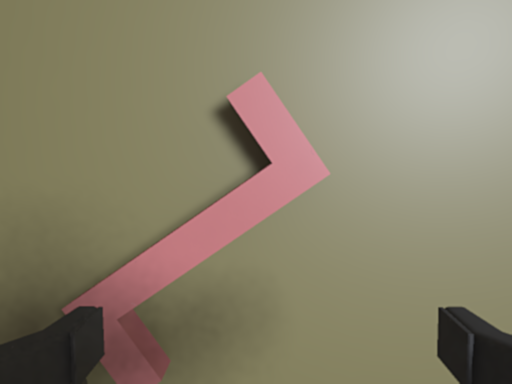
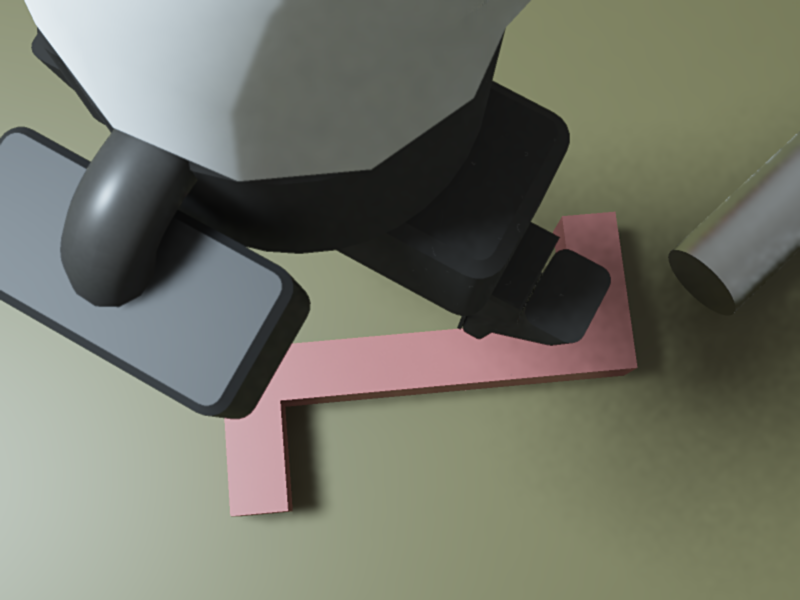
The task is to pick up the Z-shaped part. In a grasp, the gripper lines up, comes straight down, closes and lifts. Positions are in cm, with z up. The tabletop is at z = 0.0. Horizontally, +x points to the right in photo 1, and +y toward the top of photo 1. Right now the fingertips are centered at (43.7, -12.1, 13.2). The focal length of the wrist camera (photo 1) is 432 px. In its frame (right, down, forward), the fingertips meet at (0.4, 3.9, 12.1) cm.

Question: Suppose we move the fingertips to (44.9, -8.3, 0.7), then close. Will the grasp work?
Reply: Yes

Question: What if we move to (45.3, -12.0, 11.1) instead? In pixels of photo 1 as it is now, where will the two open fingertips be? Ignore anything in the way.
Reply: (175, 299) and (462, 300)

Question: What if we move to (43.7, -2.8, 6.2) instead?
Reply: (159, 49) and (380, 46)

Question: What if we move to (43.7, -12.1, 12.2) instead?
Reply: (115, 317) and (424, 318)

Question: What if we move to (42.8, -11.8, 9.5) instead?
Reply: (116, 280) and (372, 280)

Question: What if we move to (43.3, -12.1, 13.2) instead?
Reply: (90, 328) and (422, 329)

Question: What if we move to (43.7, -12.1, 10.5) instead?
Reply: (133, 298) and (406, 298)
